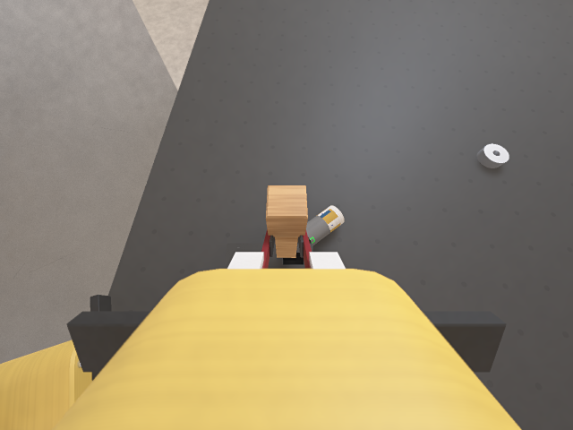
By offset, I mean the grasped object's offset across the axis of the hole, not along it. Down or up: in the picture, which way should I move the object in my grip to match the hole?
down

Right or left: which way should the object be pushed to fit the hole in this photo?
It should be pushed to the right.

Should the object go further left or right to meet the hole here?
right

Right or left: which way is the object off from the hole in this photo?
It's off to the left.

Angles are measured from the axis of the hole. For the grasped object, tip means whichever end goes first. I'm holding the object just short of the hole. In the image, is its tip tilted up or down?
Down

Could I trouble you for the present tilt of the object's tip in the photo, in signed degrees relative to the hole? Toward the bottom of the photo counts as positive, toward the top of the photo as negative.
+9°
